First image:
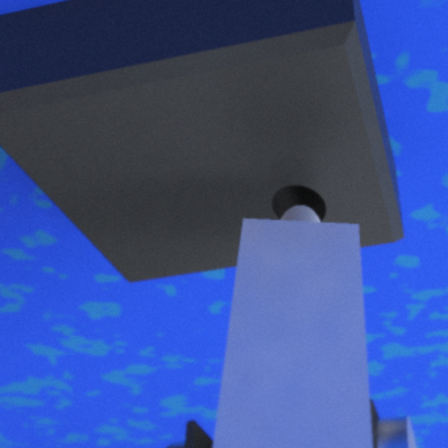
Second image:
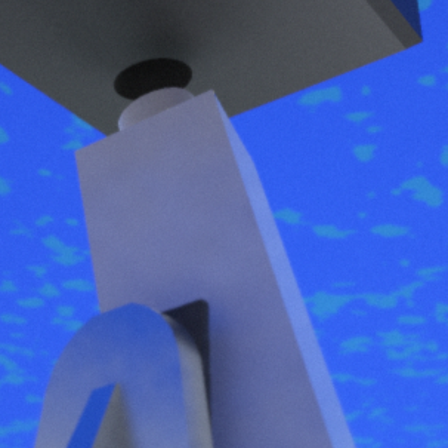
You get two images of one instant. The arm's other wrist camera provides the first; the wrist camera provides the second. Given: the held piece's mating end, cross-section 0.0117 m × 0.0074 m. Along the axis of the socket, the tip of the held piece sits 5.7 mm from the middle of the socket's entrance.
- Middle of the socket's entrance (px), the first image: [299, 207]
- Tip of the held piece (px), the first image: [299, 231]
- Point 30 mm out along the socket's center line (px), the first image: [305, 371]
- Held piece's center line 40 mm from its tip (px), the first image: [292, 435]
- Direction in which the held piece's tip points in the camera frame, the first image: [0.00, -0.64, 0.77]
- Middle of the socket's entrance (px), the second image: [152, 80]
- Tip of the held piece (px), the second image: [155, 109]
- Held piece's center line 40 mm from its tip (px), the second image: [220, 354]
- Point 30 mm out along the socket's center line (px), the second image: [134, 265]
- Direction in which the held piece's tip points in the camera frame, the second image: [-0.24, -0.70, 0.67]
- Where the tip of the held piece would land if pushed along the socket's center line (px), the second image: [158, 78]
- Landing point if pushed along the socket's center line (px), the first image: [298, 203]
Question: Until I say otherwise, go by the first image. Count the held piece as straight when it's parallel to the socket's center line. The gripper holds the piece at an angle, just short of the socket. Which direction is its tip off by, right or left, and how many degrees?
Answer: Right, 2.7 degrees
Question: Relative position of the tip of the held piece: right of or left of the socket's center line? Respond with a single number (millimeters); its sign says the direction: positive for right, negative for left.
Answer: -0.1
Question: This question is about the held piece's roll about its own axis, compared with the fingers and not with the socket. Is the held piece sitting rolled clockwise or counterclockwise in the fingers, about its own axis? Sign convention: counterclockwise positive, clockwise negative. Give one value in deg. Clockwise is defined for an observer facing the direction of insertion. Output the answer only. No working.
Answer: -15.7
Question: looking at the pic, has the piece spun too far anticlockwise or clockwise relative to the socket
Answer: clockwise
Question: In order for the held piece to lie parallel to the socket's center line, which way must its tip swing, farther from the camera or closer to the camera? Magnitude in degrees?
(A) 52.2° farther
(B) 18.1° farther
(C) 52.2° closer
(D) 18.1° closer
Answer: D
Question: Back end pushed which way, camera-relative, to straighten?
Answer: Away from the camera.
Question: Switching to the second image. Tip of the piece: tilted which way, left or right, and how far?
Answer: 14.1° to the left
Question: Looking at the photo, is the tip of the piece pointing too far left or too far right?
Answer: It's pointing too far left.
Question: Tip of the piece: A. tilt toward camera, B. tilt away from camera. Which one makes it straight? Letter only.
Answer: A
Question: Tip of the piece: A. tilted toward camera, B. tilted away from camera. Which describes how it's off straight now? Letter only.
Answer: B
